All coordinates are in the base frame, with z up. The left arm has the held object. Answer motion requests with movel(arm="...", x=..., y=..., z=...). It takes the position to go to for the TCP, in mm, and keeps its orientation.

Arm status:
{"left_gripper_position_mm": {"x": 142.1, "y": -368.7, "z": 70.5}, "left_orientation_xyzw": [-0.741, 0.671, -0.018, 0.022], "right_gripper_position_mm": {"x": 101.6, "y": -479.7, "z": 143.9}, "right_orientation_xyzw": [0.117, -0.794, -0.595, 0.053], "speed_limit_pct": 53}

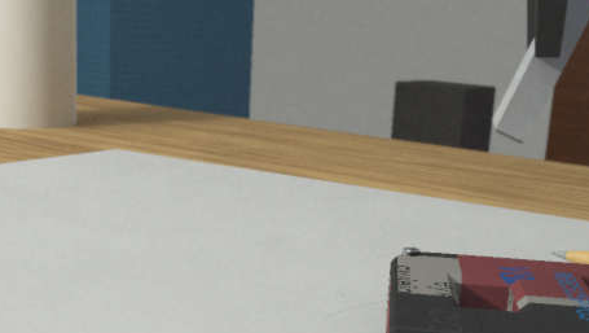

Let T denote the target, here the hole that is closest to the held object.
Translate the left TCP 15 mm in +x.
movel(arm="left", x=157.1, y=-368.7, z=70.5)

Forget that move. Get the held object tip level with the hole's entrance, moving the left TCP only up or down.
movel(arm="left", x=142.1, y=-368.7, z=32.2)
